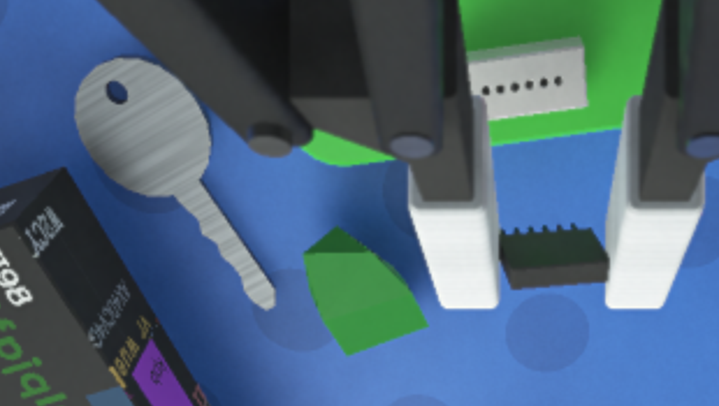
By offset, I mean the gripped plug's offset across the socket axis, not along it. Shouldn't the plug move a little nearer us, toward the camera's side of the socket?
Yes
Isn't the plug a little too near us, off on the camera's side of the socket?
No
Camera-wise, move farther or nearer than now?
Nearer
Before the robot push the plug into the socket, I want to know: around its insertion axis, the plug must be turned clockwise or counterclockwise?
Counterclockwise
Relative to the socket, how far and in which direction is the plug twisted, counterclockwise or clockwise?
It's twisted 6° clockwise.
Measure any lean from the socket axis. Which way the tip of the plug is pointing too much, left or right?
It points too much to the left.
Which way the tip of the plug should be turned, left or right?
It should be turned to the right.
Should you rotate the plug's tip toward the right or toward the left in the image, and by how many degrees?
Toward the right, 7°
